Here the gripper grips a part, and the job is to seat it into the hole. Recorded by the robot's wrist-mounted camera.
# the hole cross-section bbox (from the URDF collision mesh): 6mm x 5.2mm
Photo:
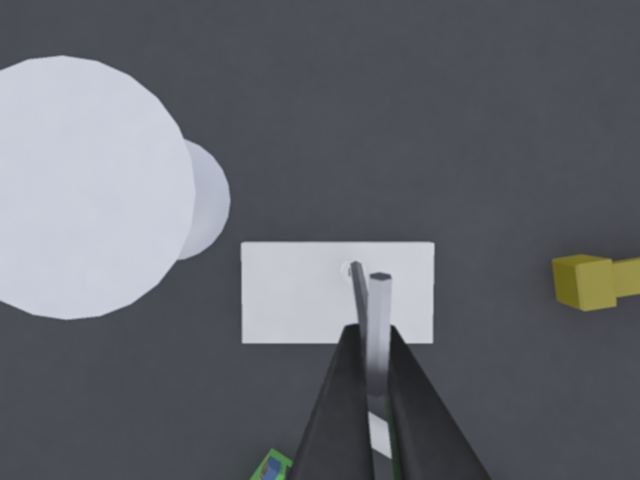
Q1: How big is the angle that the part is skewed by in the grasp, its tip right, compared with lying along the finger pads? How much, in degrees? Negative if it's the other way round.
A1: 1
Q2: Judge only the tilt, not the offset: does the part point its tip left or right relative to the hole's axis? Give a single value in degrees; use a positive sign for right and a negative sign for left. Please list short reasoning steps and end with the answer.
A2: Tip at [355, 266]
50 mm back along its center line: [367, 330]
If it were straight, that would be at [370, 289]
The difference has a component of 2.8 px left
At about 3.64 px/mm, that's 2.8 / 3.64 = 0.8 mm
Its tail end leans asin(0.8 / 50) = 1° that way, so its tip points right
Answer: 1
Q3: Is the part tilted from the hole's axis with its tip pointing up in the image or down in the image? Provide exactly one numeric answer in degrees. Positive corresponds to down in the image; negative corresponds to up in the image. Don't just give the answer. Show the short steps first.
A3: Tip at [355, 266]
50 mm back along its center line: [367, 330]
If it were straight, that would be at [370, 289]
The difference has a component of 42.5 px down in the image
At about 3.59 px/mm, that's 42.5 / 3.59 = 11.8 mm
Its tail end leans asin(11.8 / 50) = 14° that way, so its tip points up in the image
Answer: -14
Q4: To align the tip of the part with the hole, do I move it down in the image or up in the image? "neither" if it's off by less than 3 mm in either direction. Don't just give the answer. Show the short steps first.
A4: Tip at [355, 266], hole at [354, 272]
Gap along the axis ≈ 11.5 mm
Pushed straight in, it lands at [353, 262]
Its miss has a component of 9.5 px up in the image
Scale that way ≈ 2.39 px/mm
Offset = 9.5 / 2.39 = 4.0 mm
Answer: down
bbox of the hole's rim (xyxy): [347, 265, 360, 279]
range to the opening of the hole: 18.0 cm
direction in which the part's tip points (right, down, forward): [0.02, -0.30, 0.95]
